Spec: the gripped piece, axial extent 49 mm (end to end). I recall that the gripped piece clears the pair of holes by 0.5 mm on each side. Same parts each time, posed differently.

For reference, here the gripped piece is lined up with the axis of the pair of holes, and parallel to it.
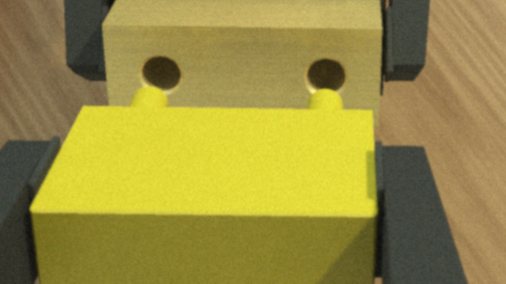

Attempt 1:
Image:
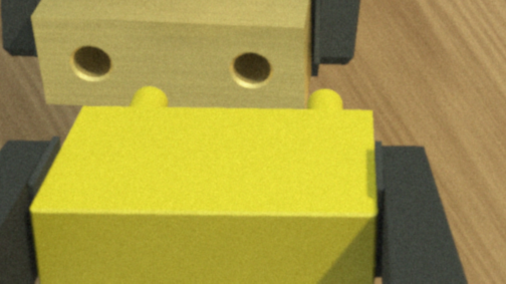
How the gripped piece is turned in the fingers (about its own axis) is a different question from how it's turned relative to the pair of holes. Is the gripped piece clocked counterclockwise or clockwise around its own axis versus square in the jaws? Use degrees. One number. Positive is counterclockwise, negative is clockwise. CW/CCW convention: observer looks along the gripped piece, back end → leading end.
0
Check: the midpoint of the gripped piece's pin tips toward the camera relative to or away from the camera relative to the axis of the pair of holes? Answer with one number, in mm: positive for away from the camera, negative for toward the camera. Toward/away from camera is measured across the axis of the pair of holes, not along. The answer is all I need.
-8.0
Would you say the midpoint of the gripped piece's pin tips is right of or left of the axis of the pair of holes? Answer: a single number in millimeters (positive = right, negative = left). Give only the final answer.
15.4
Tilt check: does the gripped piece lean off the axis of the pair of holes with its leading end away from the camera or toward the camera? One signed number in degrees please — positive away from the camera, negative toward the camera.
9
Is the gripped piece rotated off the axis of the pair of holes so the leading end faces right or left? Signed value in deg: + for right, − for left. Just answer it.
0
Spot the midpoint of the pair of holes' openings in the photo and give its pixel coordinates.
x=171, y=66
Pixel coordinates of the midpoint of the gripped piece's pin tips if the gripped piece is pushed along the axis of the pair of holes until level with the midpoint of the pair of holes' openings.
x=248, y=58

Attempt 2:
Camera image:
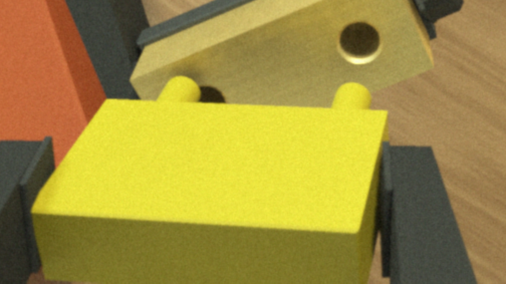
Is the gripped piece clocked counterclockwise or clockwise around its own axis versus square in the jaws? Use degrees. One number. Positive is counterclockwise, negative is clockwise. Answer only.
4
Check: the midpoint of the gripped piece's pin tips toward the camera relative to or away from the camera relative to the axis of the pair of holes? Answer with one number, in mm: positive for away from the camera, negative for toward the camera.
2.0
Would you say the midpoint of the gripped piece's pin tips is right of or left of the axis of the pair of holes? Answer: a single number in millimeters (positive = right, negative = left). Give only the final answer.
-2.1
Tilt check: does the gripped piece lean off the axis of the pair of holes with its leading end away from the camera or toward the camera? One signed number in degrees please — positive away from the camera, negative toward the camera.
-6
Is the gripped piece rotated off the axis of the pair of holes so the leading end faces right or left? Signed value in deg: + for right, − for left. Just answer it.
8
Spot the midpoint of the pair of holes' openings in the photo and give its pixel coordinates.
x=281, y=74
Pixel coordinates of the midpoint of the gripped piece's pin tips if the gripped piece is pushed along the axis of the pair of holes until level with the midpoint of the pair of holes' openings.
x=270, y=81

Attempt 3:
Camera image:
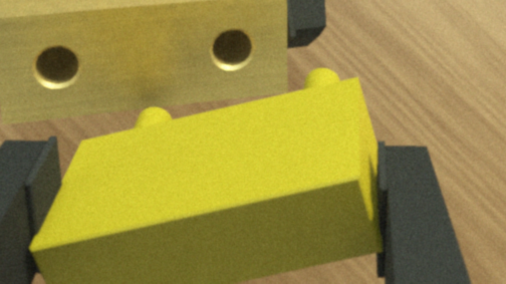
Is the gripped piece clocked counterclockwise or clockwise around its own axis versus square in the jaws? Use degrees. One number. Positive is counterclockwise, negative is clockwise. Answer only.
15
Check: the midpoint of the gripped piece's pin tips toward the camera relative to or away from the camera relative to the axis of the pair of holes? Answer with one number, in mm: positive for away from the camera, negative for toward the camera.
10.4
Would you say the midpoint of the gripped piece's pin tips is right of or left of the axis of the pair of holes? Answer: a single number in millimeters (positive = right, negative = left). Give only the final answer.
15.1
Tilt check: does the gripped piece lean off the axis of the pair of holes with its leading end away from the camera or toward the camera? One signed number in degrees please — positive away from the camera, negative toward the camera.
3
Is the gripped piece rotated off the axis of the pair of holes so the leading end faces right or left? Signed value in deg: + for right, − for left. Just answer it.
15
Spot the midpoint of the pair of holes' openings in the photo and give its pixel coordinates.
x=147, y=57
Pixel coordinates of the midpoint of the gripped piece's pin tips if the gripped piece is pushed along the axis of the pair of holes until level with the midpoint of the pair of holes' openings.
x=230, y=80

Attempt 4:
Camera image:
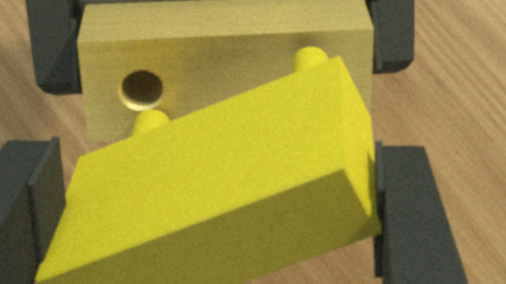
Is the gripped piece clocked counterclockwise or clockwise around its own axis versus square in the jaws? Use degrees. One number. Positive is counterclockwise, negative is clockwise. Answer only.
24
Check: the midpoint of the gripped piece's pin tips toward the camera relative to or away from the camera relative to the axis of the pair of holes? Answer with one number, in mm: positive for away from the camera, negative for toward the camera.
0.3
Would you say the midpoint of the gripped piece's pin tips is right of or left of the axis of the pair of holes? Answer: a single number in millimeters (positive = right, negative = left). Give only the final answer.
0.0
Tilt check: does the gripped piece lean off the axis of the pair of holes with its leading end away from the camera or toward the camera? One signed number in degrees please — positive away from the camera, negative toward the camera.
0
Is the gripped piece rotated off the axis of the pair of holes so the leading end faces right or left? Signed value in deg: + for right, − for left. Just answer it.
6
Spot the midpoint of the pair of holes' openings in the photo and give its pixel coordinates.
x=230, y=85
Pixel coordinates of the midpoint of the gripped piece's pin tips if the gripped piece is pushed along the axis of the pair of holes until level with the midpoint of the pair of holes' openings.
x=230, y=86
